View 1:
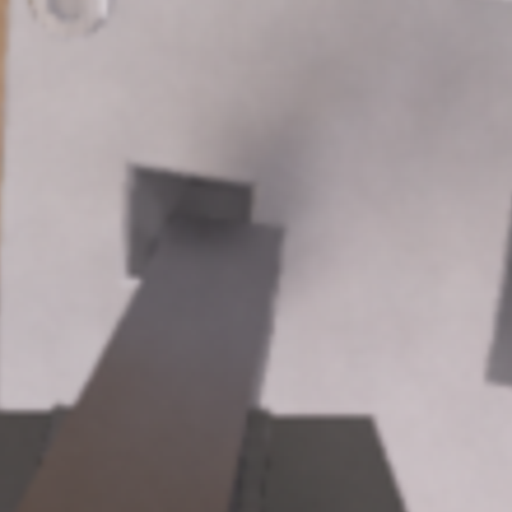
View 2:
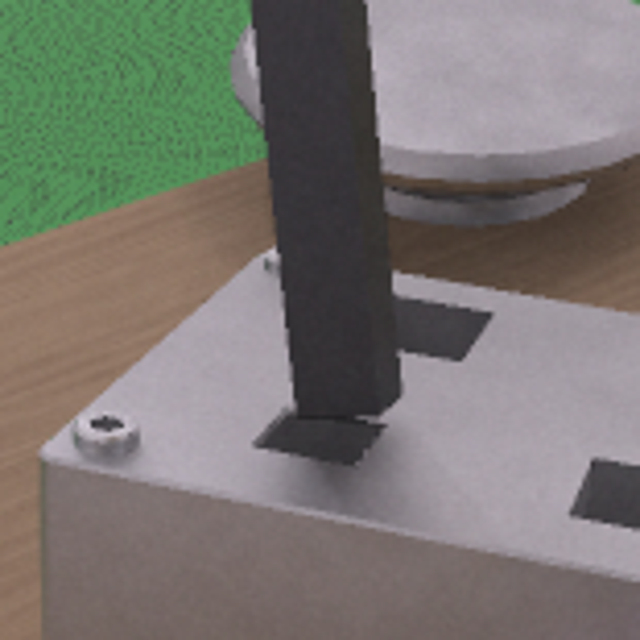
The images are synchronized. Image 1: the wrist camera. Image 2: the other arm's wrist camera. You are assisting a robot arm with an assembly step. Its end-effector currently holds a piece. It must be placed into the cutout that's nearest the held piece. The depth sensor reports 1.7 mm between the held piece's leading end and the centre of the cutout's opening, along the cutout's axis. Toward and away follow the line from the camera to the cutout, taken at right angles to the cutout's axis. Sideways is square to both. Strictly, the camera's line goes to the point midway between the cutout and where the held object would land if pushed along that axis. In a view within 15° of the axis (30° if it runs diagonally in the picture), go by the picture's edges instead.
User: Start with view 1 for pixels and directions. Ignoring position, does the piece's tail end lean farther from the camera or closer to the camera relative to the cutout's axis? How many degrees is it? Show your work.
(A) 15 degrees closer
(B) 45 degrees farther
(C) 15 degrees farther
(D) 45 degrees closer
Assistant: If it were straight, the piece would be seen about 28° from end-on
It's seen about 13° from end-on
Its tail end leans 28 - 13 = 15° closer to the camera, so its tip points farther from the camera
=> A
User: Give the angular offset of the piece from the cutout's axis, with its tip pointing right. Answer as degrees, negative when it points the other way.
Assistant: -2
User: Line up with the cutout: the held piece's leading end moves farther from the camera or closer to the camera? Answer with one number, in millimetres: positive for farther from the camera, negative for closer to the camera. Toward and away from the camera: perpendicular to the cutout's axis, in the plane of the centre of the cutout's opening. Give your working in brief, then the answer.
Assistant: View 1: tip at (225, 273), cutout at (187, 235)
View 2: tip at (350, 408), cutout at (320, 435)
Let g be the gap along the axis, d the offset away from view 1's camera, and s the offset to the right in view 1
s ≈ 4.1 mm
In view 1 it looks 0.9 mm out along the axis: 0.46 g + 0.89 d - 0.03 s = 0.9
In view 2 it looks 2.8 mm out along the axis: 0.91 g - 0.27 d + 0.32 s = 2.8
Solving: g = 1.7 mm, d = 0.3 mm
=> -0.3
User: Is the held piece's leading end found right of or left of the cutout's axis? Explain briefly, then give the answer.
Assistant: Tip at (225, 273), cutout at (187, 235)
Gap along the axis ≈ 1.7 mm
Pushed straight in, it lands at (230, 264)
Its miss has a component of 52.2 px right
Scale that way ≈ 12.61 px/mm
Offset = 52.2 / 12.61 = 4.1 mm
=> Right
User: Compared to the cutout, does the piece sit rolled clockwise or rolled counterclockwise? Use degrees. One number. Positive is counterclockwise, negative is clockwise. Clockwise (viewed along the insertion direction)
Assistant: 0
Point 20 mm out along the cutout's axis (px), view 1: (115, 345)
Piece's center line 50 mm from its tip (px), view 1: (154, 486)
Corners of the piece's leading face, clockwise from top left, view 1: (176, 212), (286, 226), (273, 333), (165, 319)
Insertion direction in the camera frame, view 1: [0.15, -0.33, 0.93]
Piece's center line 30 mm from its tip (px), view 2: (319, 102)
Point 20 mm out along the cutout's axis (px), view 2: (333, 241)
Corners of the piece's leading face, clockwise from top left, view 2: (296, 420), (322, 399), (403, 397), (380, 418)
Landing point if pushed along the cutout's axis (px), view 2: (349, 424)
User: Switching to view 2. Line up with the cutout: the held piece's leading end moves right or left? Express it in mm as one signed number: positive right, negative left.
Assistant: -2.8
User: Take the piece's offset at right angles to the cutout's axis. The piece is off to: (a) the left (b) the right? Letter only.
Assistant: b
